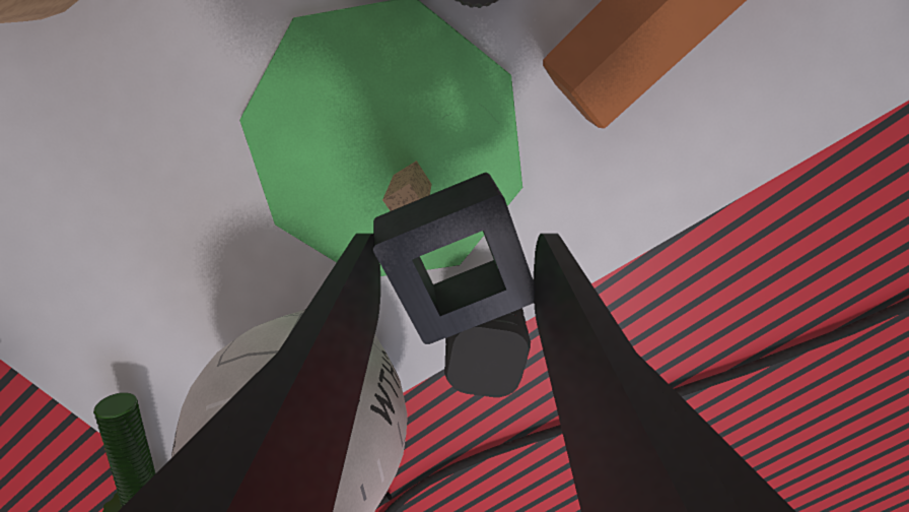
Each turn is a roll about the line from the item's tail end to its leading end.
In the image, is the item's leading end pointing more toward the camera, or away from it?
Away
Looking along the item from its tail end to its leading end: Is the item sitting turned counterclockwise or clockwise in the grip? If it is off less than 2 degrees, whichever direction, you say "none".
Counterclockwise
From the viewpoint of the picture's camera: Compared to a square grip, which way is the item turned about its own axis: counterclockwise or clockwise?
Counterclockwise
